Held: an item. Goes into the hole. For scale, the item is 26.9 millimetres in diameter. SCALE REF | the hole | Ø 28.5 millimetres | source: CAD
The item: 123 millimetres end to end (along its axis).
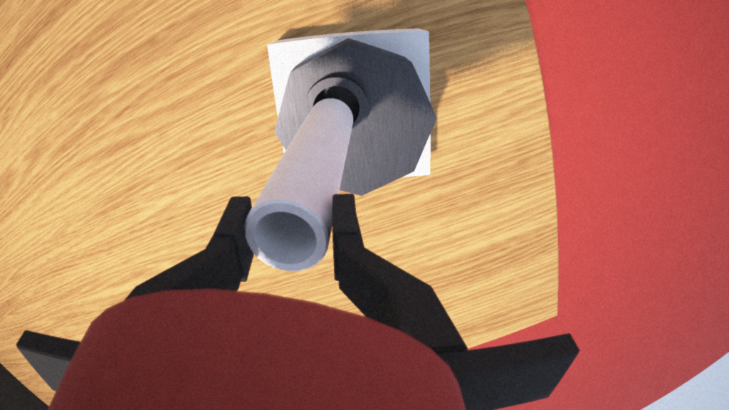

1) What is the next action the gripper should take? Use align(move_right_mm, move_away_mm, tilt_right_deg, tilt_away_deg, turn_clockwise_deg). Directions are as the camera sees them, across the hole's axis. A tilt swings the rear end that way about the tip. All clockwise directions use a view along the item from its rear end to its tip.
align(2.5, -6.2, 5, 0, 0)
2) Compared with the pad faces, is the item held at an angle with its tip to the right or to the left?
right
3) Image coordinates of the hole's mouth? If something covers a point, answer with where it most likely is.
(336, 108)
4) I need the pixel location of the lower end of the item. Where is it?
(331, 119)
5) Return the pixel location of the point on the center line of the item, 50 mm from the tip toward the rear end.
(318, 149)
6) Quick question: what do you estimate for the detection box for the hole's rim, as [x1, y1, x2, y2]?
[312, 86, 359, 130]
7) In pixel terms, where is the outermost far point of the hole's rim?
(334, 130)
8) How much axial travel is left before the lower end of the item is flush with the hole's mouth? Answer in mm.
3.6 mm
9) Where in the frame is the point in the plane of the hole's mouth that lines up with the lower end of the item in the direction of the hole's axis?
(331, 118)
